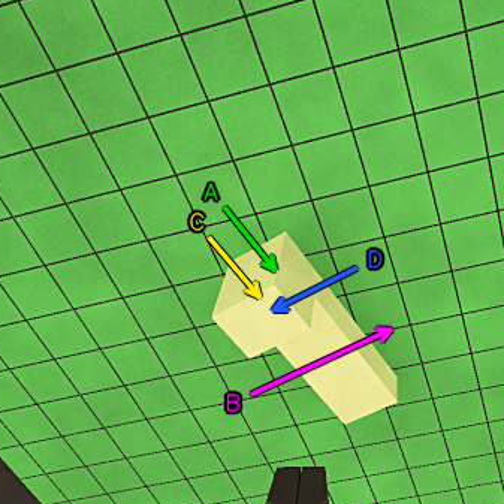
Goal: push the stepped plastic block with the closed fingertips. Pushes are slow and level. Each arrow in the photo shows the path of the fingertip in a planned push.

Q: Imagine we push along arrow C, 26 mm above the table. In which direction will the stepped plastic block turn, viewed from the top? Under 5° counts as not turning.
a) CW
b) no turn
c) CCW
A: b
